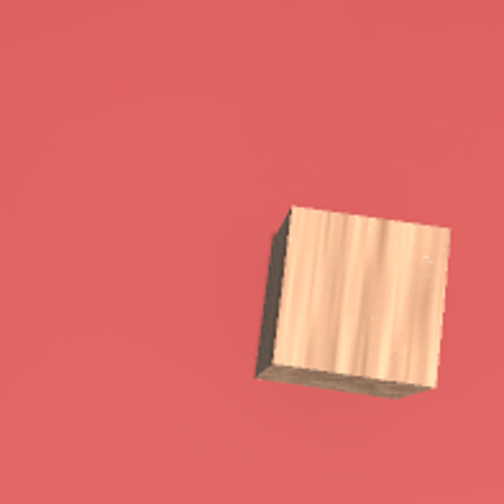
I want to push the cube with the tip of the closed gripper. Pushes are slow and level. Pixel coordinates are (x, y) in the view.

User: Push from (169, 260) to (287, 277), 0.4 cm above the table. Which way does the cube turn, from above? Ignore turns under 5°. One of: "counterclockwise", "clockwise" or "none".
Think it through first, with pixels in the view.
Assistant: In the view, it goes mostly right.
The center of mass is at (347, 308). Projected to the push's height, it's at (338, 315).
The push's line passes above the center of mass.
Pushing right, above the center of mass, turns it clockwise.
Answer: clockwise
